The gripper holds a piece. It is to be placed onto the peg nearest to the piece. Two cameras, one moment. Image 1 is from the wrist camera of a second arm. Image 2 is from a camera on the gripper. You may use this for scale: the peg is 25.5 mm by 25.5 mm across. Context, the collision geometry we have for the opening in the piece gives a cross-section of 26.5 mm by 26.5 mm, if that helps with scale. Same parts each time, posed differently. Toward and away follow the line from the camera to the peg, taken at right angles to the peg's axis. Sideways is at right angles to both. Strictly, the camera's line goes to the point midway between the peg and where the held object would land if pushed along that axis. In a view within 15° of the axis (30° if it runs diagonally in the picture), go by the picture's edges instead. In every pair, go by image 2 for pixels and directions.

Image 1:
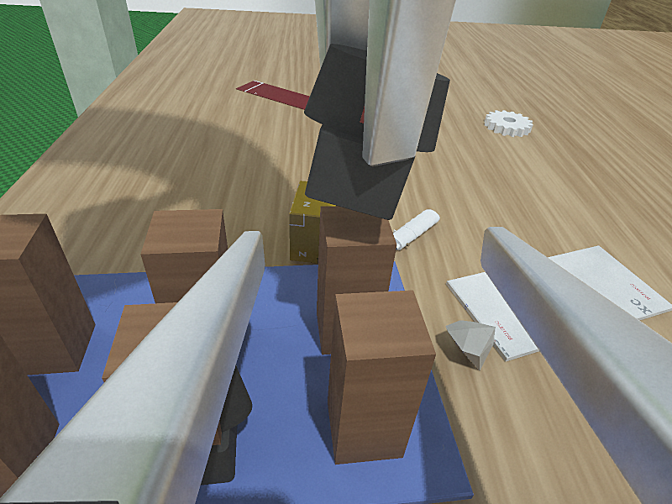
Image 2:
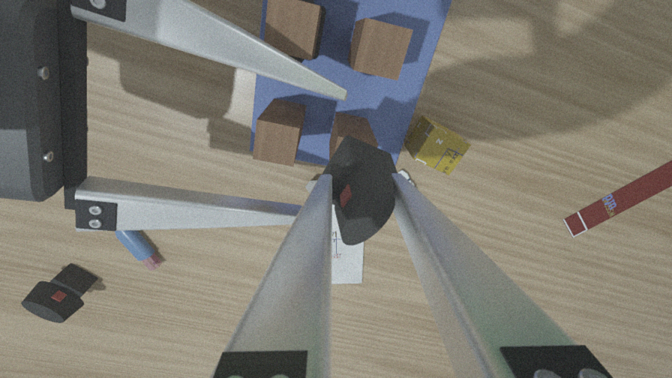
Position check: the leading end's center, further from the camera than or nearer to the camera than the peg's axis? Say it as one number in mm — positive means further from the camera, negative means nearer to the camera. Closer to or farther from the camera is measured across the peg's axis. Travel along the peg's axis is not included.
-3.1
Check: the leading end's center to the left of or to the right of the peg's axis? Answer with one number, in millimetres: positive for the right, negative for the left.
+1.1
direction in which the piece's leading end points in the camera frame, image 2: [-0.06, -0.65, 0.75]

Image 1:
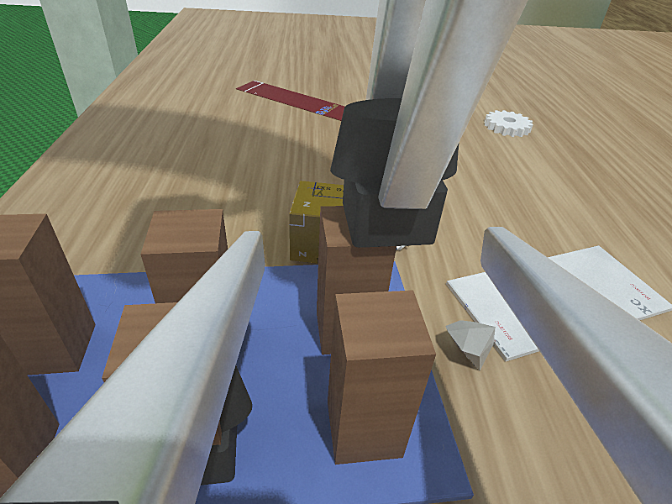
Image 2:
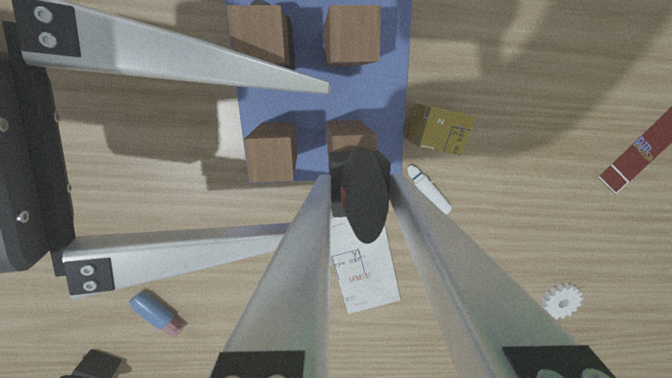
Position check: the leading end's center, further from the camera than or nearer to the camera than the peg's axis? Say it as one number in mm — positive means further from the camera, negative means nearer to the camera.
+10.1
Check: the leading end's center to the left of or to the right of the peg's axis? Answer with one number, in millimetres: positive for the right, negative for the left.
-5.0
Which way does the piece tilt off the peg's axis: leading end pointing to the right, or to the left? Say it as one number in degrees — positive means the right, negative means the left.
0
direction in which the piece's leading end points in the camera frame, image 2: [-0.08, -0.35, 0.93]

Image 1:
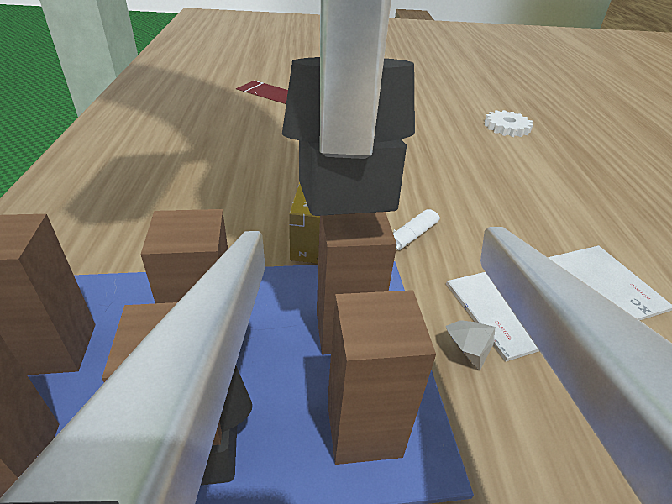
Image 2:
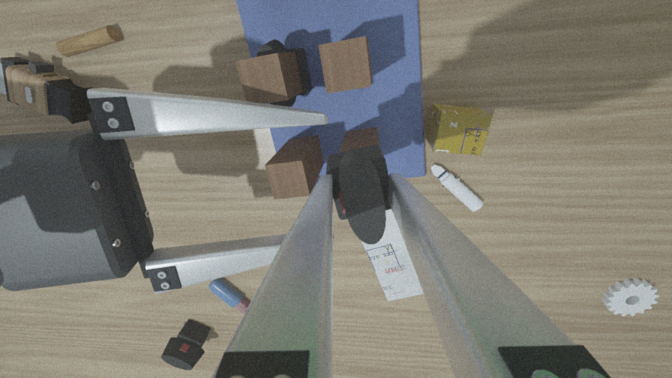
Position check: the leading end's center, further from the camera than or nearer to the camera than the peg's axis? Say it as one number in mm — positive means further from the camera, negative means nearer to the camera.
-5.0
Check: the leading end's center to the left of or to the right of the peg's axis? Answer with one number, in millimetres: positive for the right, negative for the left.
-1.5
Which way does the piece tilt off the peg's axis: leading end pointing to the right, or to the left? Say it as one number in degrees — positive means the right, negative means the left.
-7
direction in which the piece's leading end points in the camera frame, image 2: [-0.01, -0.42, 0.91]
